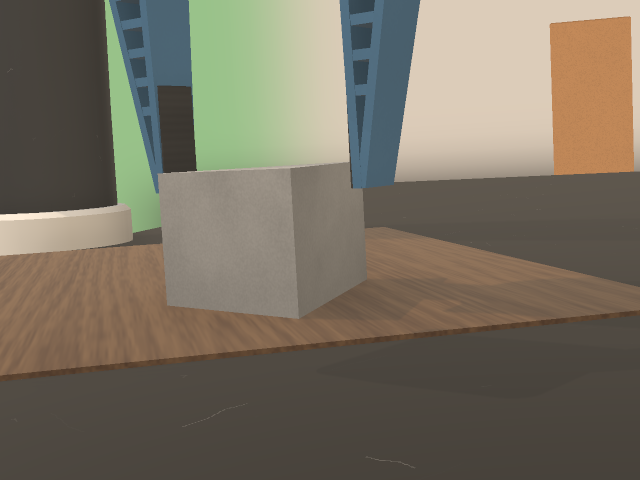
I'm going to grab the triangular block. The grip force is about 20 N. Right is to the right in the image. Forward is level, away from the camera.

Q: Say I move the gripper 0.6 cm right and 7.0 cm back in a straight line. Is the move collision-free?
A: No
